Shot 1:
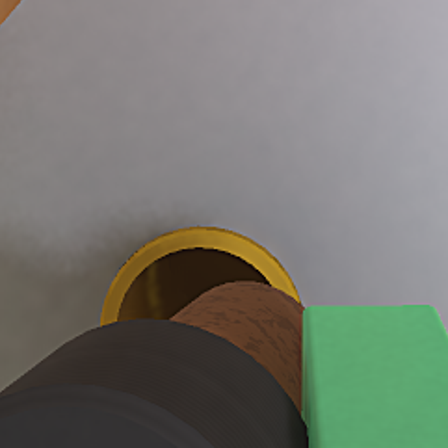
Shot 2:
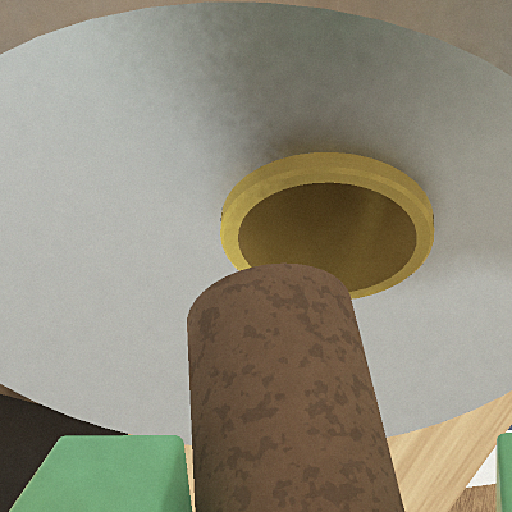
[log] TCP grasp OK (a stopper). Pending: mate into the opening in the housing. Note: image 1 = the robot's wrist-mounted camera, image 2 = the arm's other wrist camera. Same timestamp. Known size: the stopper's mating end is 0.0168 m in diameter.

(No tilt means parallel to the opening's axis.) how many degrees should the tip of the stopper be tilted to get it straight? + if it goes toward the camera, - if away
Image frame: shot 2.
+2°
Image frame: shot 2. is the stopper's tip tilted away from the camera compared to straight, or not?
yes
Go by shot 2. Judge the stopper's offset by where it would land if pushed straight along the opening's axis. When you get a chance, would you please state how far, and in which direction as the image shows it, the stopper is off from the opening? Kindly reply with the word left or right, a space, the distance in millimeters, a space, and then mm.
left 5.2 mm
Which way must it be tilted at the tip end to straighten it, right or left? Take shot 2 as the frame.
right
